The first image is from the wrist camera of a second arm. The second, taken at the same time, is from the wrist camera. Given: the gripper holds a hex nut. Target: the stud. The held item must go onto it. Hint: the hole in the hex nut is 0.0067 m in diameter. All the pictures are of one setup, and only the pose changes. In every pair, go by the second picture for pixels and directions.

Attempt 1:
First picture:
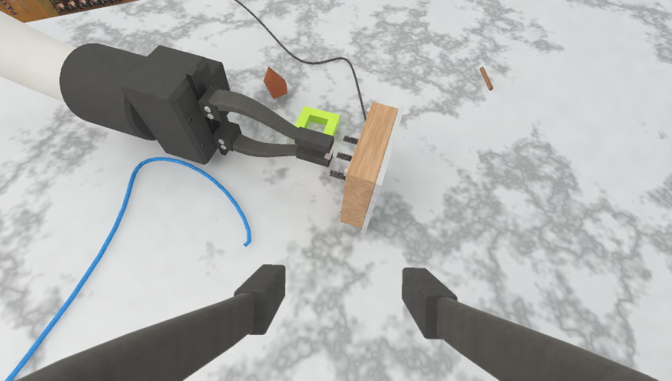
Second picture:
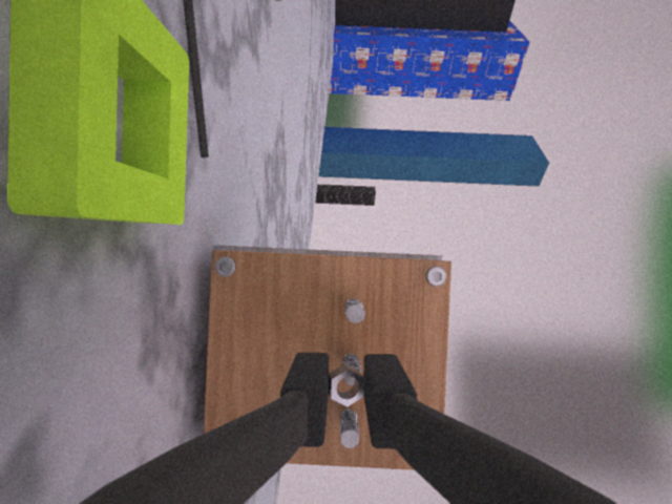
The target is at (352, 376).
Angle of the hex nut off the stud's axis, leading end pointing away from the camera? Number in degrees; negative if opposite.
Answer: -6
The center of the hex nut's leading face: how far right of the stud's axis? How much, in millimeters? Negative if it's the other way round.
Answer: -2.8
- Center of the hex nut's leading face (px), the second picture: (343, 381)
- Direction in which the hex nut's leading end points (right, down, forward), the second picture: [-0.22, -0.08, 0.97]
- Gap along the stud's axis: 5.0 mm

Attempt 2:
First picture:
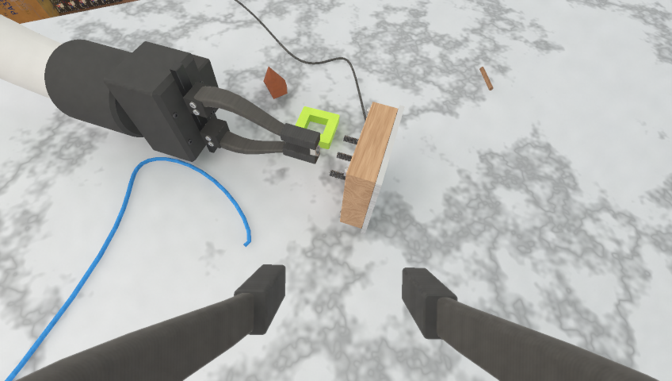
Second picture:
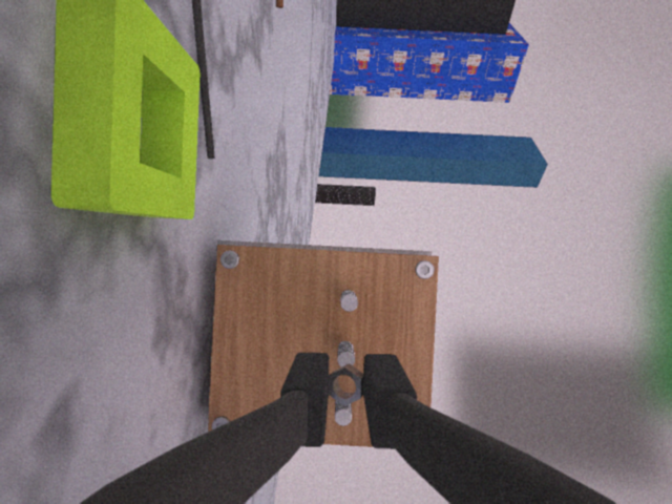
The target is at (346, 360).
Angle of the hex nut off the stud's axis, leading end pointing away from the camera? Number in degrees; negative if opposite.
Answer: 1
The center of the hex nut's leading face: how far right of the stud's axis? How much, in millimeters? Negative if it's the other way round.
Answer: 0.5
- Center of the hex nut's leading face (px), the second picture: (349, 381)
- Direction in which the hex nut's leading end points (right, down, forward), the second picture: [0.30, 0.01, 0.95]
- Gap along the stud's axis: 16.9 mm

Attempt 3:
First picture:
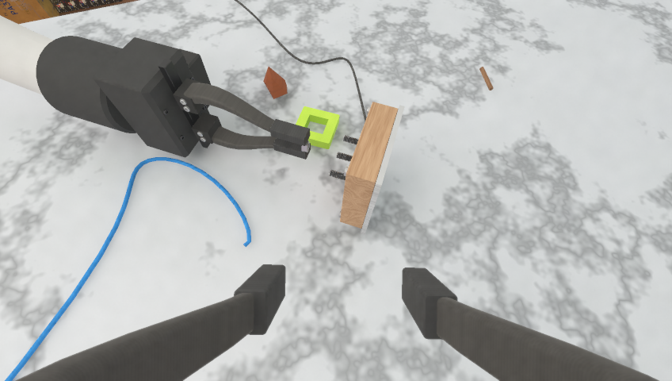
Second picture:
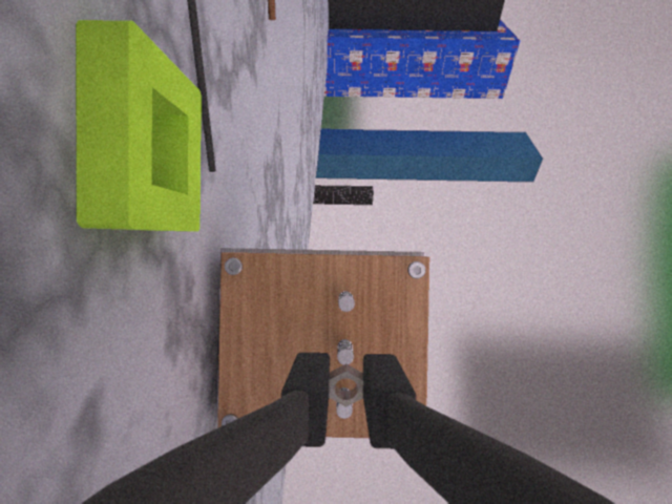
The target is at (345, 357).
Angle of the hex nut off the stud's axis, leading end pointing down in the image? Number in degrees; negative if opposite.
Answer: -10
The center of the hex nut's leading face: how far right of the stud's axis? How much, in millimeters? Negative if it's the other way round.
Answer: -0.1
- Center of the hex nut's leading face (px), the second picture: (346, 380)
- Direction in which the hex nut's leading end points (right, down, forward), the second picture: [0.03, -0.18, 0.98]
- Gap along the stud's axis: 26.2 mm

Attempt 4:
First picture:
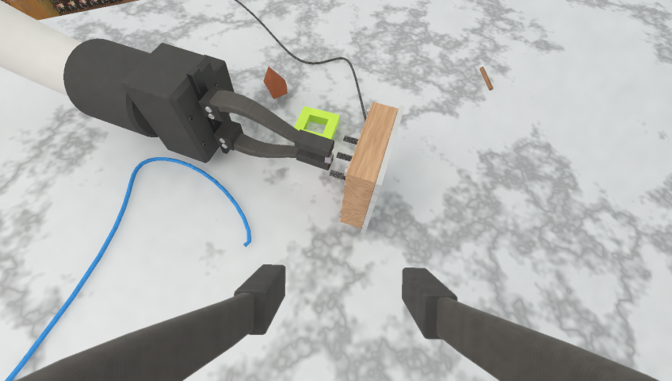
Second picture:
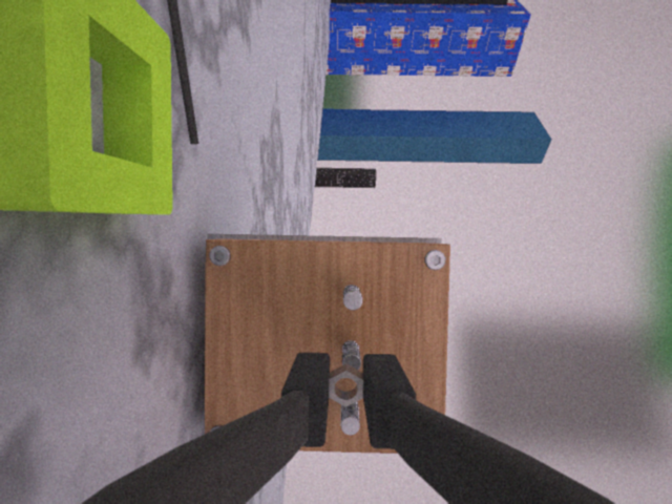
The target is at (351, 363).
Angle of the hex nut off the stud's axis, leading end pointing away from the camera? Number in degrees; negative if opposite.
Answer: -6
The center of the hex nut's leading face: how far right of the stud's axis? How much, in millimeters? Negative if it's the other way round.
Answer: -1.9
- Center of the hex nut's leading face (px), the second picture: (346, 380)
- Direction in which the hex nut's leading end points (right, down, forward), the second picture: [0.03, -0.15, 0.99]
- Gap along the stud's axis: 3.5 mm

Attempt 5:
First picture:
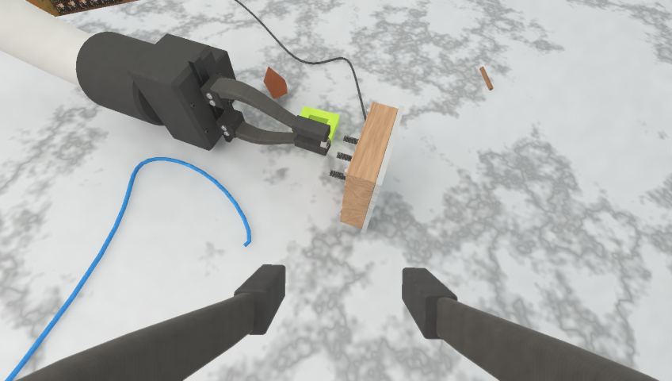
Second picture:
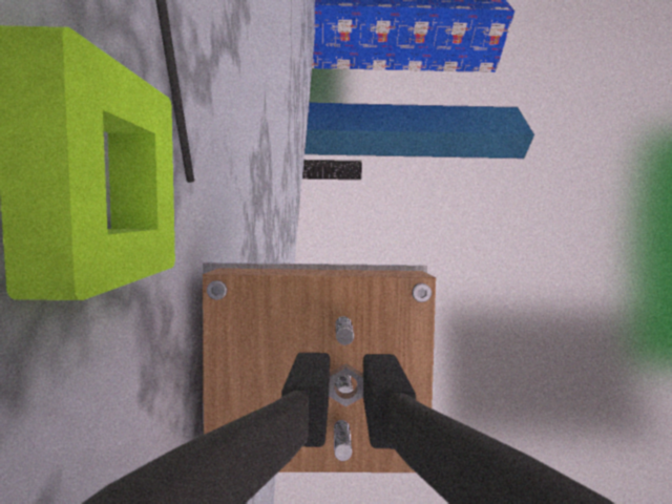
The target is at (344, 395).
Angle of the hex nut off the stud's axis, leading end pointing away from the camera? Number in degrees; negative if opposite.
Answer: 4
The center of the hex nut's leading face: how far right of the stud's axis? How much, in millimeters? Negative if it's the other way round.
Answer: 1.0
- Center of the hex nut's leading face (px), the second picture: (346, 381)
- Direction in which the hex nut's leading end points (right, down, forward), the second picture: [0.01, 0.00, 1.00]
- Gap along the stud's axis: 11.3 mm
